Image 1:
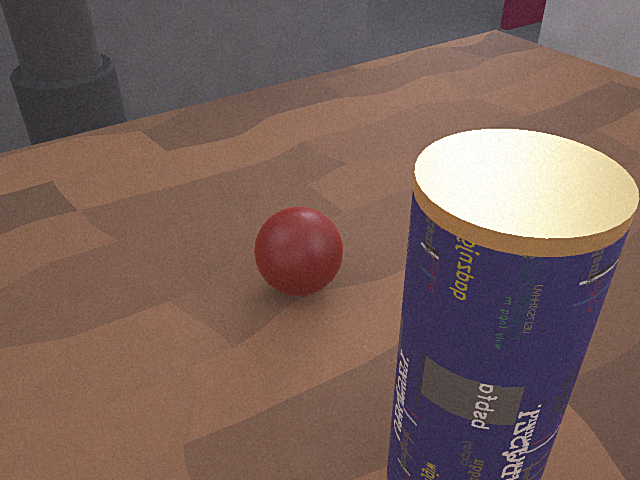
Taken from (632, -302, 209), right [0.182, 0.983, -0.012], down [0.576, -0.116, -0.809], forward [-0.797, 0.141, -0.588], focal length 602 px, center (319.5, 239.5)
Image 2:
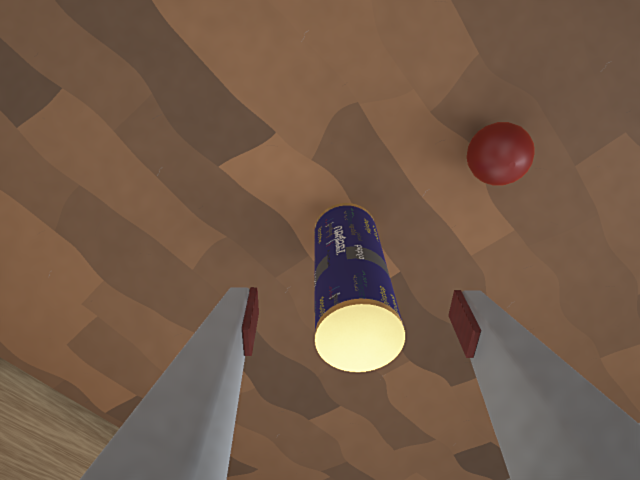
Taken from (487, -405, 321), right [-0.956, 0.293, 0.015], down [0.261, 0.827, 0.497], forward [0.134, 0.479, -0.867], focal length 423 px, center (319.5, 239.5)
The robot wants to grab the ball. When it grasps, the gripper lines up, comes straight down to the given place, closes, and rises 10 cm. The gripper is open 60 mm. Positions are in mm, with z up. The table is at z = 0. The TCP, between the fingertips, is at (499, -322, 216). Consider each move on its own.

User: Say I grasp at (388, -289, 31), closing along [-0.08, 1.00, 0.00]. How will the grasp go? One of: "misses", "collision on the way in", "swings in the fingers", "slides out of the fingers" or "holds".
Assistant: collision on the way in

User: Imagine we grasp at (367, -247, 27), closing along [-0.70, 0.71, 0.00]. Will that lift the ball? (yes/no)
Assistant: no

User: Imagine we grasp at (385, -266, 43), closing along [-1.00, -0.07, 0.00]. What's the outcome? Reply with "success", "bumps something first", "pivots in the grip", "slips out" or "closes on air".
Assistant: slips out
